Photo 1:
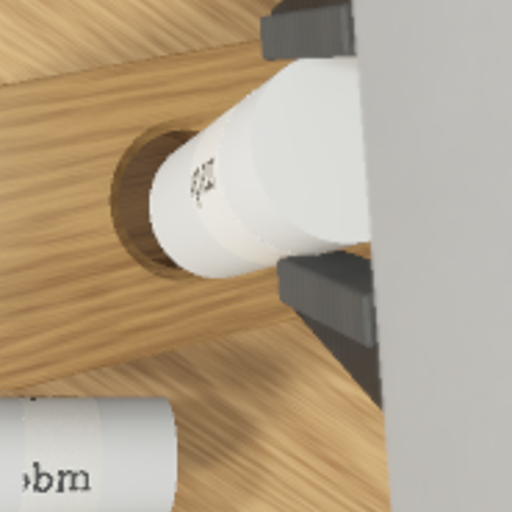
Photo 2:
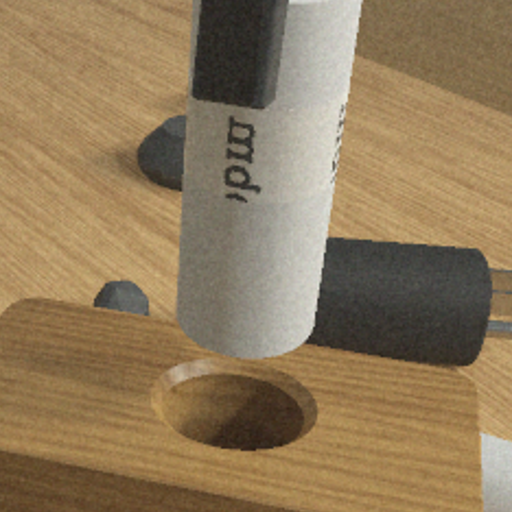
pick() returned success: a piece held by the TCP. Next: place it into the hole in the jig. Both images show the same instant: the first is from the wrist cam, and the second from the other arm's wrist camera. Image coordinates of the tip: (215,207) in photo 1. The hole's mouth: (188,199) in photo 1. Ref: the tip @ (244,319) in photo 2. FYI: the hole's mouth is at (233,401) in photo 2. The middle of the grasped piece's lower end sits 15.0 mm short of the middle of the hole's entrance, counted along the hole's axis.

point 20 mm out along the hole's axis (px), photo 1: (222,201)
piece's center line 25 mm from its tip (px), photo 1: (260,185)
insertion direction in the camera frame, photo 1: [-0.26, 0.16, 0.95]
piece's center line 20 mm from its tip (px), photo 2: (254,214)
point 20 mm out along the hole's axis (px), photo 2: (247,295)
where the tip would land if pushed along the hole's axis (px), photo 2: (234,397)
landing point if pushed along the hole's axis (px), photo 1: (190,205)
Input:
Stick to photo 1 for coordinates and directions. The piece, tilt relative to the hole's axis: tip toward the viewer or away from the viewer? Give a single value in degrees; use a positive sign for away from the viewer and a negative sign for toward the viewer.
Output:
2
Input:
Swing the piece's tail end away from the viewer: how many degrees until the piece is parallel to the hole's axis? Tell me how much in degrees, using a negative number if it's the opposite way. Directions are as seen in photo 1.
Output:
2
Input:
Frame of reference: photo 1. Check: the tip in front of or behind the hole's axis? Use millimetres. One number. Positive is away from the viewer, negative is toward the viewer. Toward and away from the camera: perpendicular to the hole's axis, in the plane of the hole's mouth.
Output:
0.4
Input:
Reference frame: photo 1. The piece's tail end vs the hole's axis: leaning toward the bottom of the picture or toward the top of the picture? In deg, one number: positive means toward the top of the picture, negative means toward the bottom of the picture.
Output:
8
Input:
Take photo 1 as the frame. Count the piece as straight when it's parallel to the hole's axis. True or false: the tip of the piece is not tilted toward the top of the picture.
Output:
True
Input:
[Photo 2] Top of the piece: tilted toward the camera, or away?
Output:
Toward
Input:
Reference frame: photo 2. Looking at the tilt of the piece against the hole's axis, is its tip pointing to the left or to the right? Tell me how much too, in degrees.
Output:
1 deg right
